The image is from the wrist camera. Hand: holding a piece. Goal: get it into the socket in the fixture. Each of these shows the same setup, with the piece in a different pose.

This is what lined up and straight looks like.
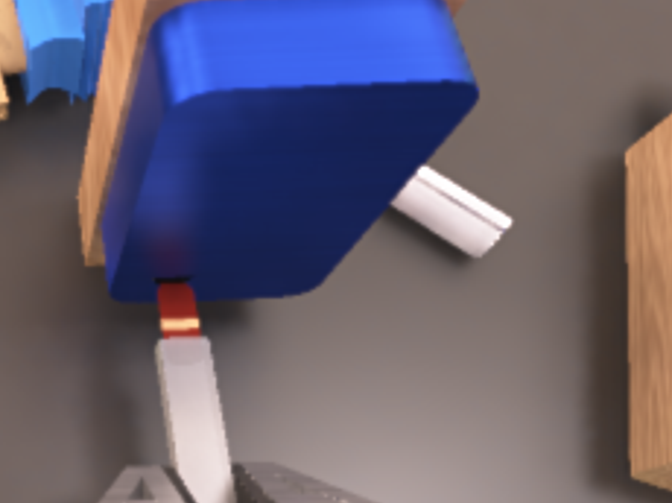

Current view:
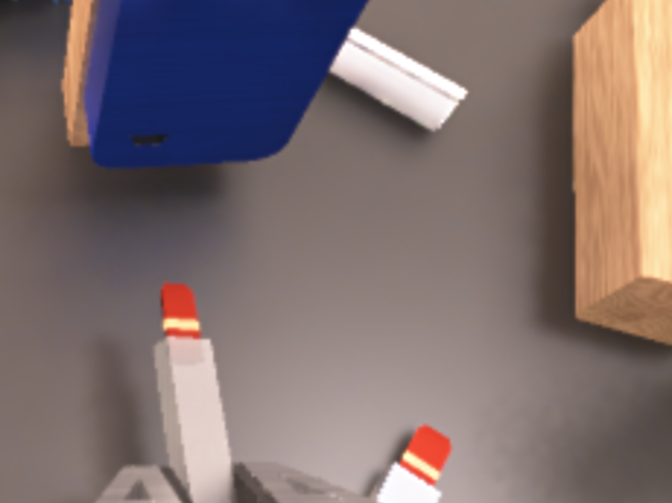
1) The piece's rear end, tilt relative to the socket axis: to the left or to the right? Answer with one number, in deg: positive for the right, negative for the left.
-0.9
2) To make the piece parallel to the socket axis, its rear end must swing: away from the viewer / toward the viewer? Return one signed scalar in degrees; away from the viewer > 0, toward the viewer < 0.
0.3
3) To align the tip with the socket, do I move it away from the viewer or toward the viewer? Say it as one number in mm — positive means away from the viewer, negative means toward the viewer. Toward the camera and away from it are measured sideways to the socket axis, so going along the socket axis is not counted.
-1
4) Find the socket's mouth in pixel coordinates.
(149, 140)
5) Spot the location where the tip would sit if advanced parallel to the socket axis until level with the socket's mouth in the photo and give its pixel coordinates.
(148, 144)

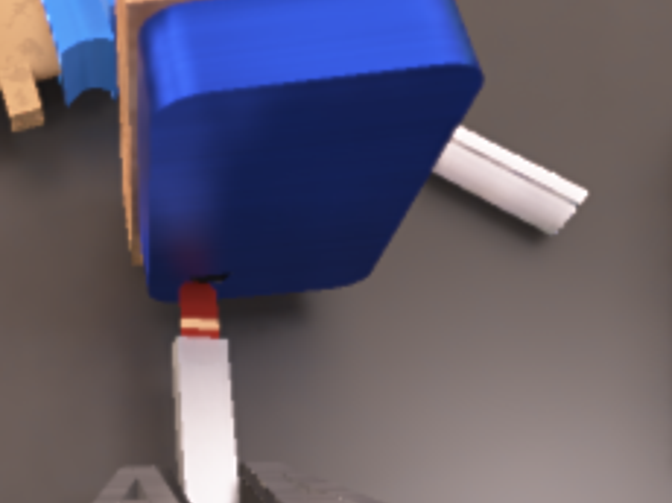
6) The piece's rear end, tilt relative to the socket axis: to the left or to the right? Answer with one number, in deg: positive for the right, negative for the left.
-5.5
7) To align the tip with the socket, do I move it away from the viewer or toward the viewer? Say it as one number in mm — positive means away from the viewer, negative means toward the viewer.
-1
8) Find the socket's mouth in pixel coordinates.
(209, 279)
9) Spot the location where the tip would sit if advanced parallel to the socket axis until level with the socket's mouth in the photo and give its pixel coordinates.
(195, 282)

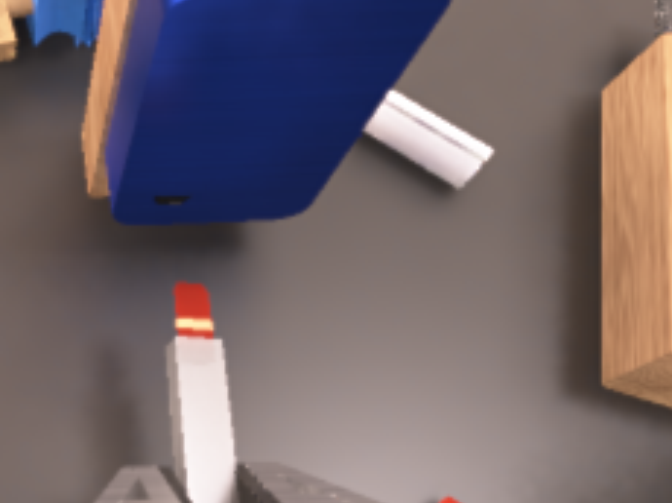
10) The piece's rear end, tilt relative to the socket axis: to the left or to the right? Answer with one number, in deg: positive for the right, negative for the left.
-3.7
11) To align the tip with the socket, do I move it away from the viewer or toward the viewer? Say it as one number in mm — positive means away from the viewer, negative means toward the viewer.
2
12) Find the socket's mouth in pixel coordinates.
(171, 200)
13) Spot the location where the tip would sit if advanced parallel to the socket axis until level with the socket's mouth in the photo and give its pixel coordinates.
(173, 194)

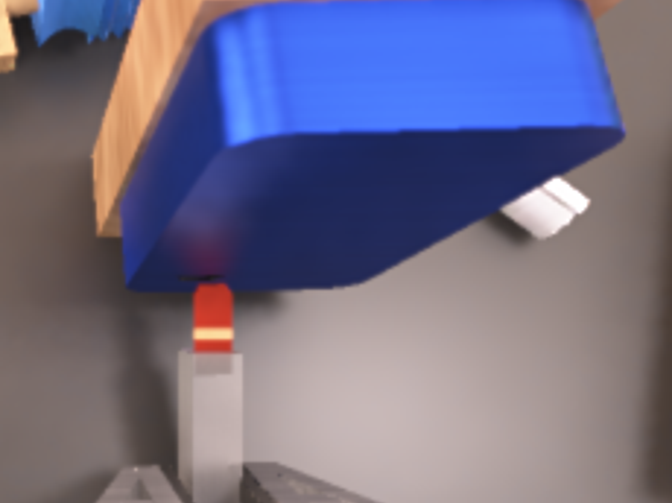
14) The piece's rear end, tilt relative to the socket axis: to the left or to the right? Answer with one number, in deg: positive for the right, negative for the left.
-6.1
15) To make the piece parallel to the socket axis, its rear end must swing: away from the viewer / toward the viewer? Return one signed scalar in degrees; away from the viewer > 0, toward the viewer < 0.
-16.6
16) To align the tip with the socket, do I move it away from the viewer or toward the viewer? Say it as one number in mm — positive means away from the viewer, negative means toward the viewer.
-2
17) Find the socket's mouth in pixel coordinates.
(198, 278)
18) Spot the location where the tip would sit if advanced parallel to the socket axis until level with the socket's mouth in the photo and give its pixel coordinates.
(209, 280)
